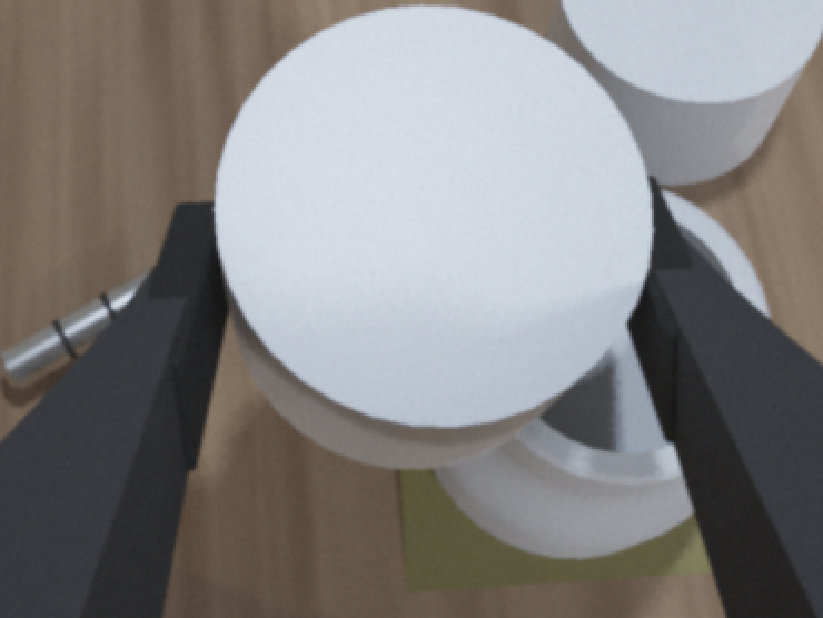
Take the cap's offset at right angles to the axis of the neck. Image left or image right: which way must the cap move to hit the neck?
Image right
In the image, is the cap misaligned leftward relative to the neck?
Yes
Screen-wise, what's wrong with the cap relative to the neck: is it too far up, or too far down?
It's too far up on the screen.
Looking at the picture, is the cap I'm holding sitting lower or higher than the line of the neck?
higher
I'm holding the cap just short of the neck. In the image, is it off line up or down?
up
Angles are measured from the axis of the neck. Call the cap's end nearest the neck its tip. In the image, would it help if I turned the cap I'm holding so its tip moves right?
Yes
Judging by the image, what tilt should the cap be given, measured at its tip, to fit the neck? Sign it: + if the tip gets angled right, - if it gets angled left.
4°
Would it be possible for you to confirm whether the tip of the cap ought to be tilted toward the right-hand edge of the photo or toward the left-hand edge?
It ought to be tilted toward the right-hand edge.
